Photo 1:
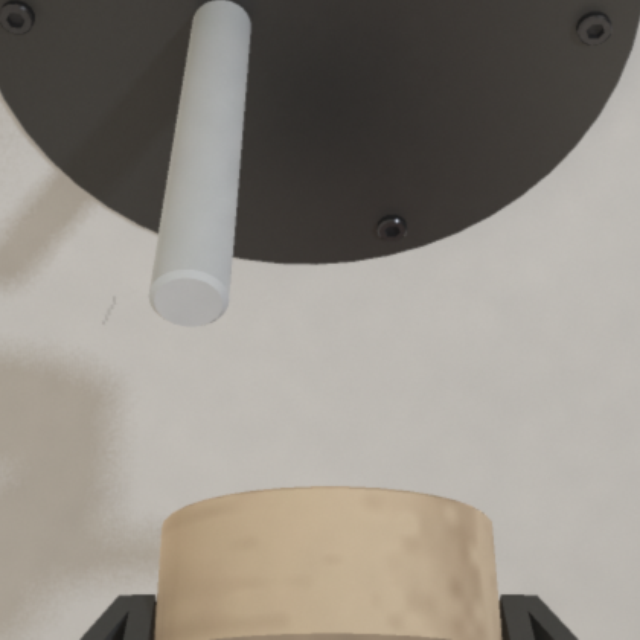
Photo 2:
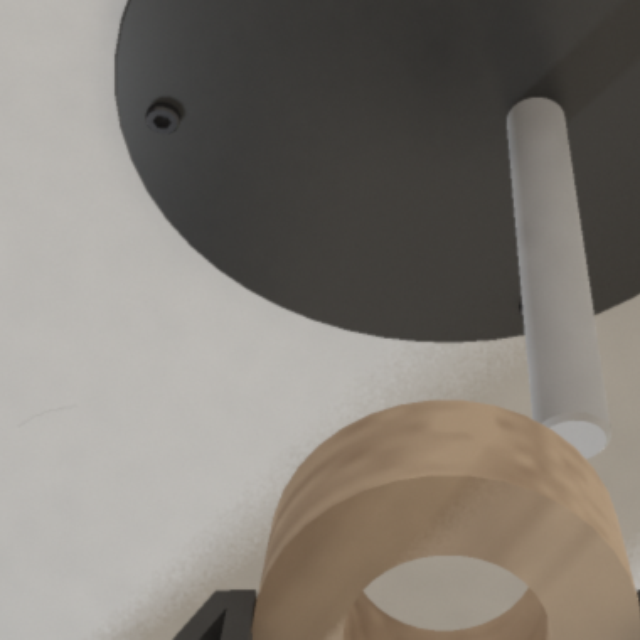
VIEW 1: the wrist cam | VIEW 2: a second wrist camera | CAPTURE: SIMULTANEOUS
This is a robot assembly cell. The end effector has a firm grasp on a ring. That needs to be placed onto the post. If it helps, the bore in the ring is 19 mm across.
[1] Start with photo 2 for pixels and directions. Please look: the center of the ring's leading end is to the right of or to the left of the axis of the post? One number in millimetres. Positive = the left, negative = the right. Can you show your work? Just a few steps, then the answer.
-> Leading end at (444, 553), post at (573, 441)
Gap along the axis ≈ 22.6 mm
Pushed straight on, it lands at (442, 378)
Its miss has a component of 126.3 px to the left
Scale that way ≈ 8.46 px/mm
Offset = 126.3 / 8.46 = 14.9 mm
So: +14.9
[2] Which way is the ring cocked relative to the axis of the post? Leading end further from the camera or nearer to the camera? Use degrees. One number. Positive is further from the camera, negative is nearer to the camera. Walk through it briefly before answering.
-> If it were straight, the ring would be seen about 58° from end-on
It's seen about 37° from end-on
Its back end leans 58 - 37 = 21° nearer to the camera, so its leading end points further from the camera
So: +21
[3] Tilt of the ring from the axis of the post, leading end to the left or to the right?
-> left
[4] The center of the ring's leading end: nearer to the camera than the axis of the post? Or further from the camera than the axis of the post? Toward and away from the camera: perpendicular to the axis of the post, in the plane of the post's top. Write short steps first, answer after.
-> Photo 2: leading end at (444, 553), post at (573, 441)
Photo 1: leading end at (327, 528), post at (188, 302)
Let g be the gap along the axis, d the offset away from photo 2's camera, and s the offset to the right in photo 2
s ≈ -14.9 mm
In photo 2 it looks 9.7 mm out along the axis: 0.8 g + 0.6 d + 0.04 s = 9.7
In photo 1 it looks 22.4 mm out along the axis: 0.71 g - 0.68 d + 0.17 s = 22.4
Solving: g = 22.6 mm, d = -13.0 mm
So: nearer
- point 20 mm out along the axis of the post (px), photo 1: (171, 440)
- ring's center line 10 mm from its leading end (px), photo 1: (327, 627)
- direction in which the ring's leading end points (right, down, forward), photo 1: [0.00, -0.87, 0.49]
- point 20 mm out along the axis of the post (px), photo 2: (590, 592)
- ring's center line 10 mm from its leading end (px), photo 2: (446, 621)
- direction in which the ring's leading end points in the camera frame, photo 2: [0.00, -0.32, 0.95]
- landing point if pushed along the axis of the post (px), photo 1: (324, 370)
